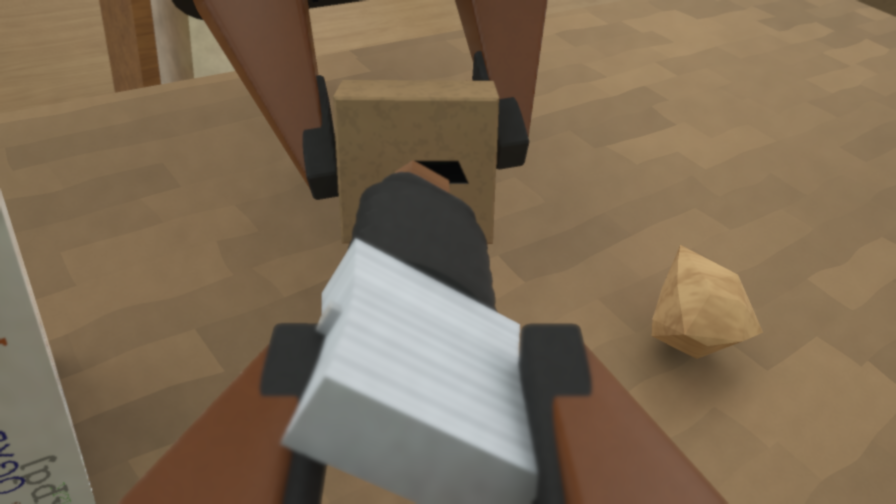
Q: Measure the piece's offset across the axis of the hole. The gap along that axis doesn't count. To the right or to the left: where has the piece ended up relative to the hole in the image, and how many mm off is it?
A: To the left, 2.1 mm

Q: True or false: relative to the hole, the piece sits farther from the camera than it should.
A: False

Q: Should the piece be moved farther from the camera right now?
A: Yes

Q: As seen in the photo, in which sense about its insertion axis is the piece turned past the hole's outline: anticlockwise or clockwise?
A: clockwise

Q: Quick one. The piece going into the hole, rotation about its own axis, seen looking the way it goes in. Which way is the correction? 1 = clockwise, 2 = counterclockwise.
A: 2

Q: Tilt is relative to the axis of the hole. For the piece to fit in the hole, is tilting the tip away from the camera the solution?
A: Yes
